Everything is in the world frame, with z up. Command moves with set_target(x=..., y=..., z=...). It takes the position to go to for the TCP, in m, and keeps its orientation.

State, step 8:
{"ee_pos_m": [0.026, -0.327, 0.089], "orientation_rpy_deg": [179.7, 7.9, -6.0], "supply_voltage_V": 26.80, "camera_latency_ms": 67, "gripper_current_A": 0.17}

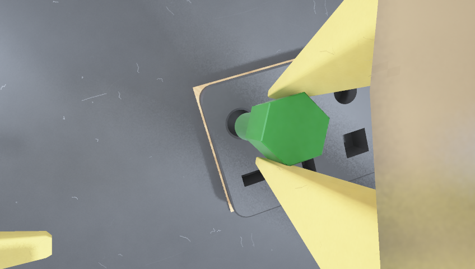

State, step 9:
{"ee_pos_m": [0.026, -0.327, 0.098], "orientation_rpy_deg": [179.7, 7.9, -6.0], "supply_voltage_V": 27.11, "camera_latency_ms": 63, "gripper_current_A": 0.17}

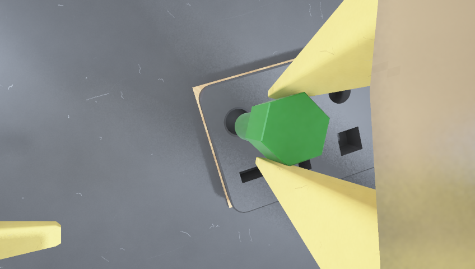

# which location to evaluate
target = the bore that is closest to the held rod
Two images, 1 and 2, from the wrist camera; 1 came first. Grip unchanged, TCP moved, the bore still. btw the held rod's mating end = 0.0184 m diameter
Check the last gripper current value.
0.17 A
